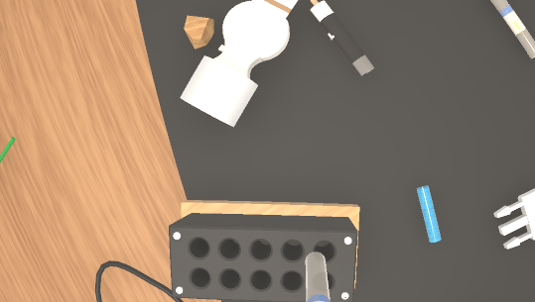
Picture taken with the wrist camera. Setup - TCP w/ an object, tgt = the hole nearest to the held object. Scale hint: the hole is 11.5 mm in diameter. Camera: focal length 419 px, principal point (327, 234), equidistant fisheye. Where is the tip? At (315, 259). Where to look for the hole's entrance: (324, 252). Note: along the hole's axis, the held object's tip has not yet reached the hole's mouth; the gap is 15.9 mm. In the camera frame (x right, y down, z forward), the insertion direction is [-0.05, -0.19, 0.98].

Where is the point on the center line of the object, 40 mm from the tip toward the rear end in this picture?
(318, 299)

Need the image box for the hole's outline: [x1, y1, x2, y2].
[314, 242, 334, 261]

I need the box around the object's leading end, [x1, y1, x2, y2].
[306, 251, 324, 267]

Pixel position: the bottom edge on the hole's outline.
(324, 261)

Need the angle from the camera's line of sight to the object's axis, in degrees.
26 deg

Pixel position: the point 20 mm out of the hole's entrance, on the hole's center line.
(326, 261)

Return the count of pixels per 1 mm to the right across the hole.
1.8

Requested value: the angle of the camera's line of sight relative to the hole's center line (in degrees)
14 deg

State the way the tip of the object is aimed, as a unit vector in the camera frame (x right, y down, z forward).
[-0.06, -0.38, 0.92]

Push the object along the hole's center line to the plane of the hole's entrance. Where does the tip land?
(314, 252)

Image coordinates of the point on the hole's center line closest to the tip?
(326, 259)

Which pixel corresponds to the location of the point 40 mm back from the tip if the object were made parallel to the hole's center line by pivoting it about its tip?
(317, 283)

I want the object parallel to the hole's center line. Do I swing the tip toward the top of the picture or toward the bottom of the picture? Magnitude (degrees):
down, 11 deg

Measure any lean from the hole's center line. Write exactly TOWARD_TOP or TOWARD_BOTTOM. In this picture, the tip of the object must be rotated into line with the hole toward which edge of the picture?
TOWARD_BOTTOM
